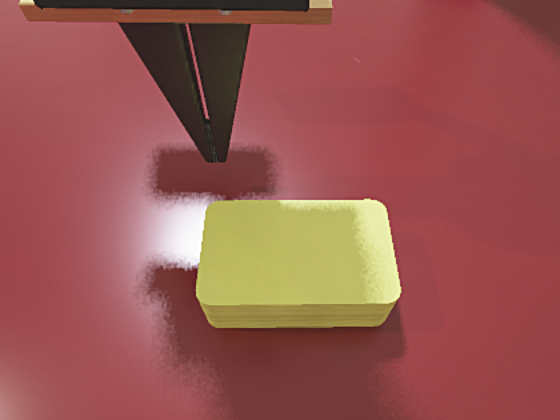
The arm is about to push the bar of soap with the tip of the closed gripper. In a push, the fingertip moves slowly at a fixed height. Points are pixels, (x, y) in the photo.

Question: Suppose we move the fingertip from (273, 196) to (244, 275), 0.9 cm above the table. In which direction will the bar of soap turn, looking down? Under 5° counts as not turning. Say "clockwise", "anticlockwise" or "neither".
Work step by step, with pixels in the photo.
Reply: In the photo, it goes mostly down.
The center of mass is at (296, 262).
The push's line passes left of the center of mass.
Pushing down, left of the center of mass, turns it counterclockwise.
Answer: anticlockwise
